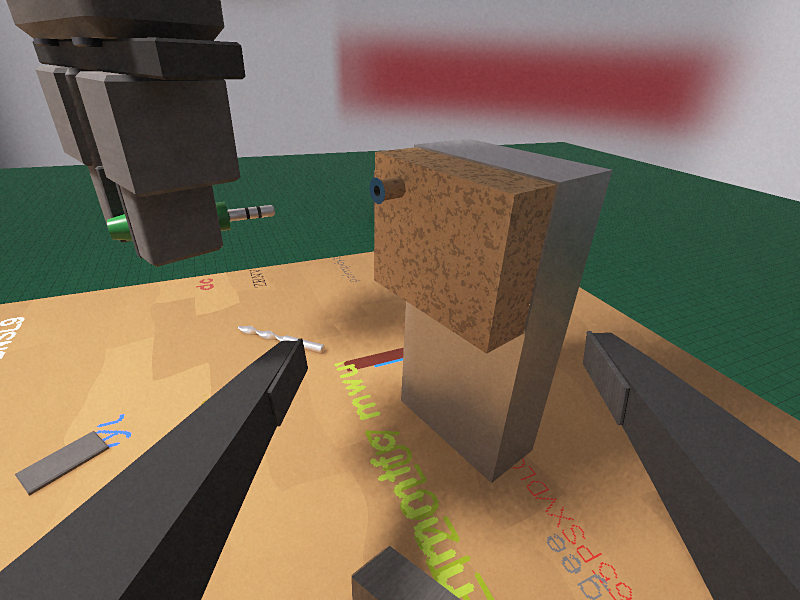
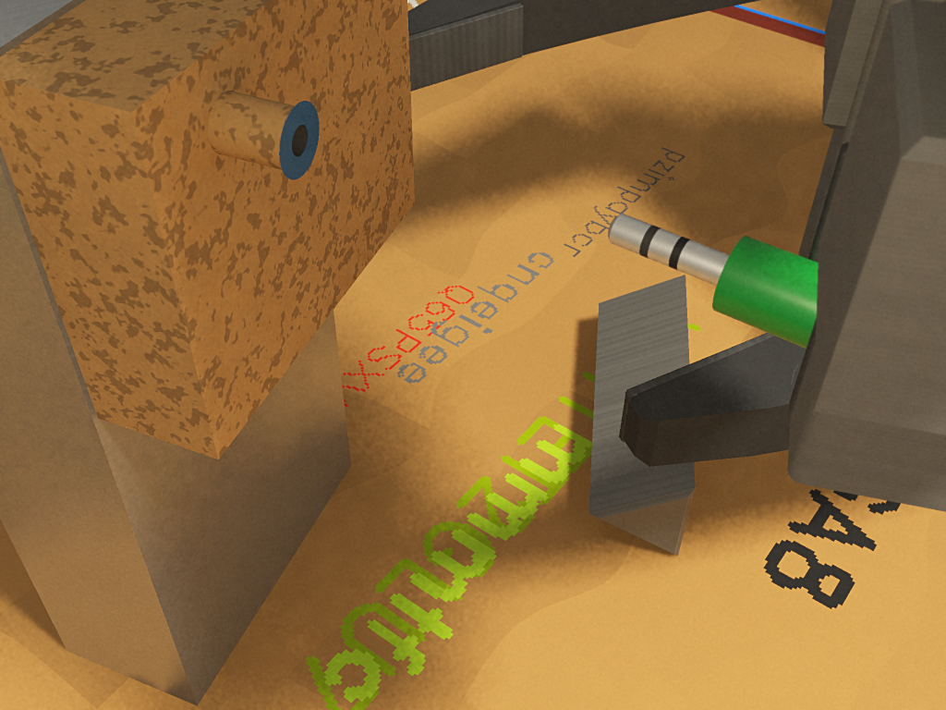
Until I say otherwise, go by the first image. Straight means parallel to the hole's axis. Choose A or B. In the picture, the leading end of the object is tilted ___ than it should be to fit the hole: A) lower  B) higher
A
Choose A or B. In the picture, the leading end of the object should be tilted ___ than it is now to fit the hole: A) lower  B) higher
B
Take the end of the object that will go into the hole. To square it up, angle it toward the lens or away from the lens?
Away from the lens
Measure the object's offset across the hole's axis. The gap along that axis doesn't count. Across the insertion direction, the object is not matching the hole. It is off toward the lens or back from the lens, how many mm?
Back from the lens, 1 mm.
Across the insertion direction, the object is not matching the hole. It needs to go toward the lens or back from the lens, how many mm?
Toward the lens, 1 mm.
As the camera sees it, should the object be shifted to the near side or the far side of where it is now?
the near side
